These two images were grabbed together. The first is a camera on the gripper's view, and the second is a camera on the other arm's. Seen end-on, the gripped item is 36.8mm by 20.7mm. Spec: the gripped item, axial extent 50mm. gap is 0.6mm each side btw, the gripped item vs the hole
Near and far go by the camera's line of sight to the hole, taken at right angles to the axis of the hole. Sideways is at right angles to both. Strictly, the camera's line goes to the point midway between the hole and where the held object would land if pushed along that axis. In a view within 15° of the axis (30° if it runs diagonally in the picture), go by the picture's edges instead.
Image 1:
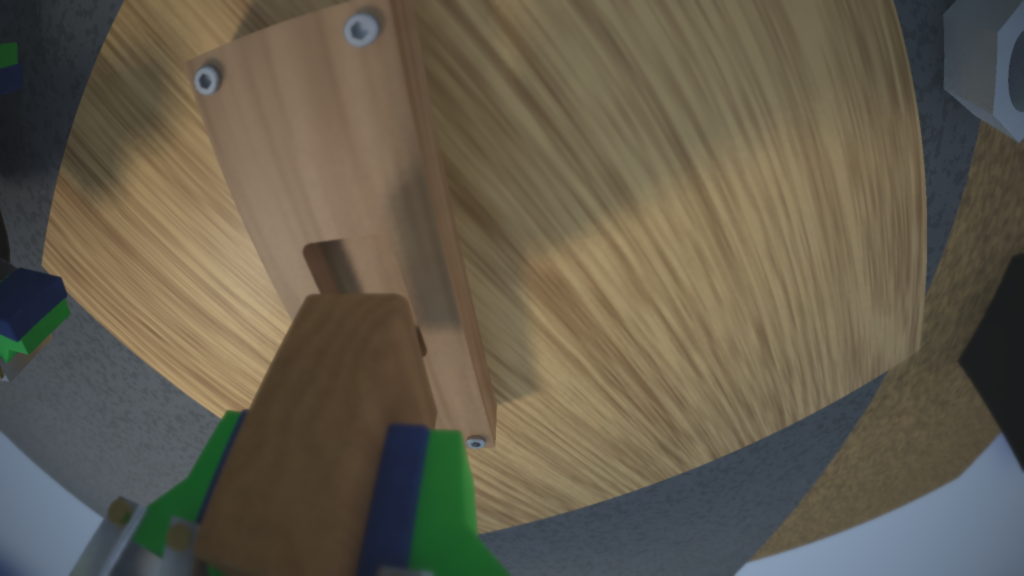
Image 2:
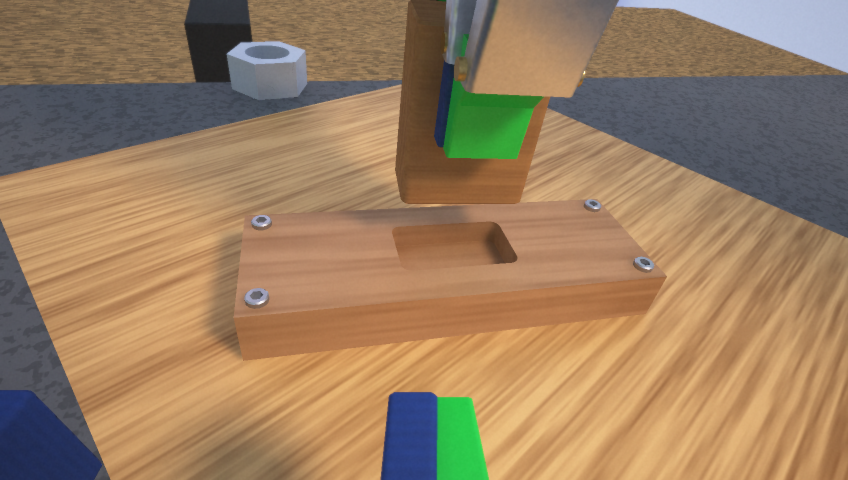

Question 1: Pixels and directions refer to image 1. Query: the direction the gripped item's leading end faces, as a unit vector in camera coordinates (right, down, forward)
[0.03, -0.63, 0.78]
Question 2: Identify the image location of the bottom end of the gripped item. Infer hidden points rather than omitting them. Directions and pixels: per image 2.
x=456, y=185
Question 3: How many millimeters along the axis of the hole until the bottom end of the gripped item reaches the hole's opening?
18.0 mm
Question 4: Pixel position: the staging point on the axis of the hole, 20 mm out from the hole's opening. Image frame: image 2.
x=463, y=192
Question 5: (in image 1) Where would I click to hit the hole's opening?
x=367, y=305
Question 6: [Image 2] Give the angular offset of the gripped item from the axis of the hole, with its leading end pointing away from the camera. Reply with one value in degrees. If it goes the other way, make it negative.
1
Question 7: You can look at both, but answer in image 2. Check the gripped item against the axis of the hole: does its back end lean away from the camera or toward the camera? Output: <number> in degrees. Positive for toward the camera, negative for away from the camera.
1
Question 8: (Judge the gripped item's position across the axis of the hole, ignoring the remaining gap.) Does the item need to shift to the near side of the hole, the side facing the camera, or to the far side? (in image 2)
near
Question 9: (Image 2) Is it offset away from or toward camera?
Away
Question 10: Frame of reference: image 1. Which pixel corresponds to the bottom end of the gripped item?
x=376, y=361
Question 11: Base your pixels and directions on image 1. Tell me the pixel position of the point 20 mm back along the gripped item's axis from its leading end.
x=351, y=444
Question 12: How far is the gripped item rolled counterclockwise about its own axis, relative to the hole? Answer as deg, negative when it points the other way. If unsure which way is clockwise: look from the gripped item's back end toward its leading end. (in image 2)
-4
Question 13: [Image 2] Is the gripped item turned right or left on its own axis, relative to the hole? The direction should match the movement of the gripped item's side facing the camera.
left
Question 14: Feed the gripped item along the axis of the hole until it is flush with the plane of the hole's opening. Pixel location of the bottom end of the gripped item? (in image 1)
x=393, y=303
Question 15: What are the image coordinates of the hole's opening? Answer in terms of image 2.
x=453, y=244
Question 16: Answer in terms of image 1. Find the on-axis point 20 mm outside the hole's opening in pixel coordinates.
x=344, y=369
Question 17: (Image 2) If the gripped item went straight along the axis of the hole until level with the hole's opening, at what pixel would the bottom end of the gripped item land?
x=448, y=231
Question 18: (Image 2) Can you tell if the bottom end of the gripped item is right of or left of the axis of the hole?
left
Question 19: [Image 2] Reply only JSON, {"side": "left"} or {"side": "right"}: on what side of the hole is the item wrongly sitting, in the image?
{"side": "left"}
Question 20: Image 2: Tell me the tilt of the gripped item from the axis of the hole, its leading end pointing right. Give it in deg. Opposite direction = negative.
-1
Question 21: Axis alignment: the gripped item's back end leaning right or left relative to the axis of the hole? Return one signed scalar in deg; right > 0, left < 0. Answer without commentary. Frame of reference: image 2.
1
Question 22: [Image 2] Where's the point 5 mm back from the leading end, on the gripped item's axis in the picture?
x=458, y=172
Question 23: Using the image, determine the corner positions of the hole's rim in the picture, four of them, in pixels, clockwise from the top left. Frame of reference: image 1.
x=298, y=244, x=388, y=232, x=429, y=357, x=353, y=361
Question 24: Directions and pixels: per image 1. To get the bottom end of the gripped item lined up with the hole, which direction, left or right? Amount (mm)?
left, 5.8 mm
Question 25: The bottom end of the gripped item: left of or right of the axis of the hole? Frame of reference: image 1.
right
